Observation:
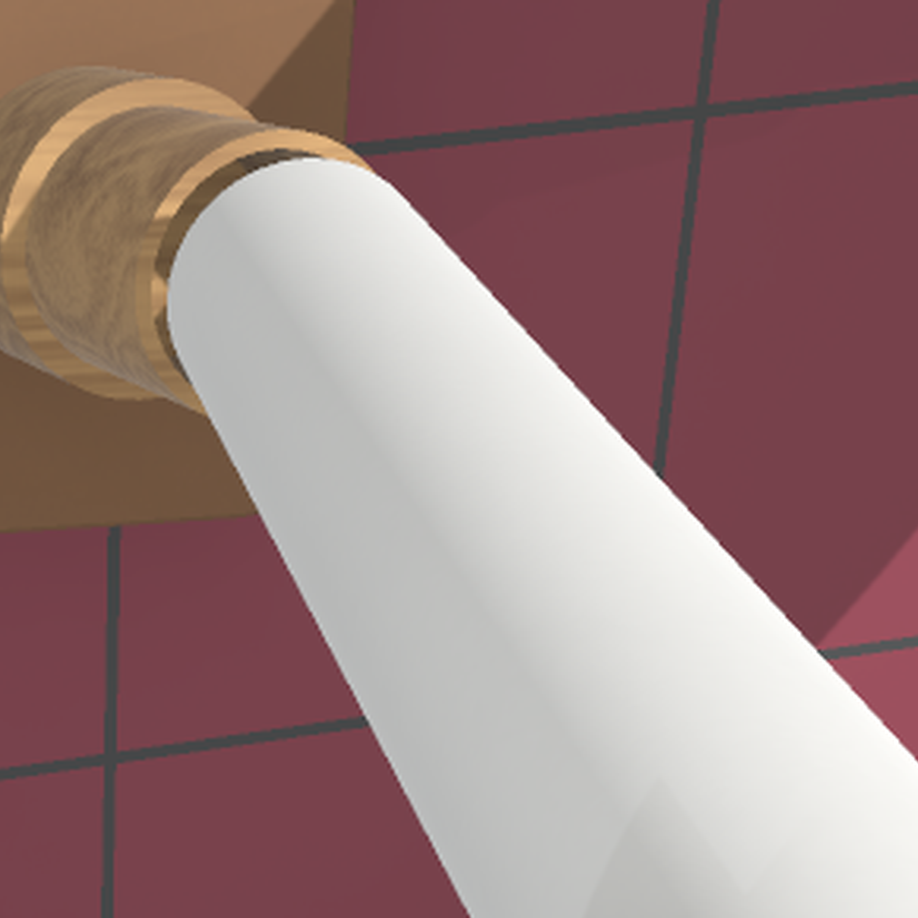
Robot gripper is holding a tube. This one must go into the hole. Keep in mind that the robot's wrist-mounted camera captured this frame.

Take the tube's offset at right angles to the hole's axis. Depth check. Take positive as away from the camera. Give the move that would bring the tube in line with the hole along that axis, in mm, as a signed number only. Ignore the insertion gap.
+3
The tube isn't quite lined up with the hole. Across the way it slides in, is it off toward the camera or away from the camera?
toward
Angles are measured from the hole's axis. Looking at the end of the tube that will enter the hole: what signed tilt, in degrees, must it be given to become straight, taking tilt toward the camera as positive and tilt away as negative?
10°
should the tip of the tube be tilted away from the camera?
no
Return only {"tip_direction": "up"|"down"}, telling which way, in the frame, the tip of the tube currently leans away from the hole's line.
{"tip_direction": "up"}
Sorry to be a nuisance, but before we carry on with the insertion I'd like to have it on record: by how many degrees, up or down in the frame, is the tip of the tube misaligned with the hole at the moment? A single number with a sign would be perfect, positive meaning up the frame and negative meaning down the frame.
+11°
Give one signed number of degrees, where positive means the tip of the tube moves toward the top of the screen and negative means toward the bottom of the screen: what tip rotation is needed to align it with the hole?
-11
